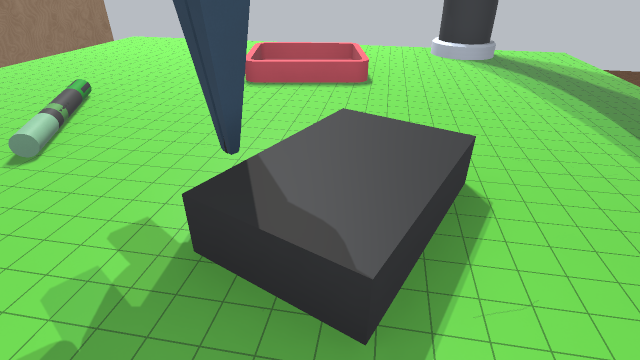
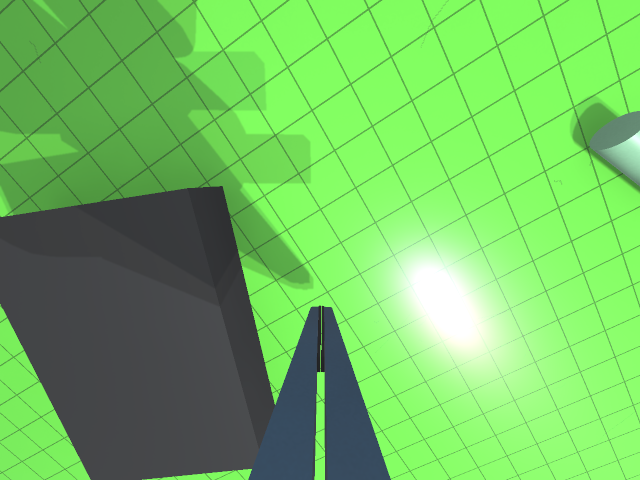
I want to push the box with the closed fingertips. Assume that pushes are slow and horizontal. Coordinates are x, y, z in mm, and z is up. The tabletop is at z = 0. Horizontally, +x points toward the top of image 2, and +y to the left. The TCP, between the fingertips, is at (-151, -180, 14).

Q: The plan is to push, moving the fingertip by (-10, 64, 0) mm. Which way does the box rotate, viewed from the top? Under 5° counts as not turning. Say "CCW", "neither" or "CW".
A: neither

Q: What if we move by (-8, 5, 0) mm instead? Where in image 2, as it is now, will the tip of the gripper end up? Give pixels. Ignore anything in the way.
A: (309, 327)
